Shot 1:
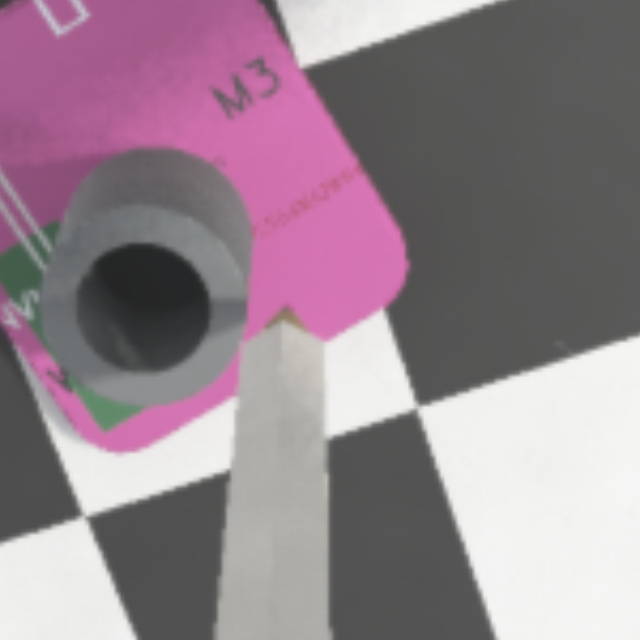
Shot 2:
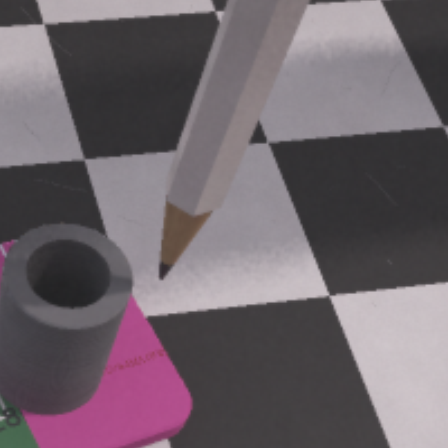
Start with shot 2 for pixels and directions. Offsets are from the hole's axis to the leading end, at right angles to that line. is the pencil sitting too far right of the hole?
yes
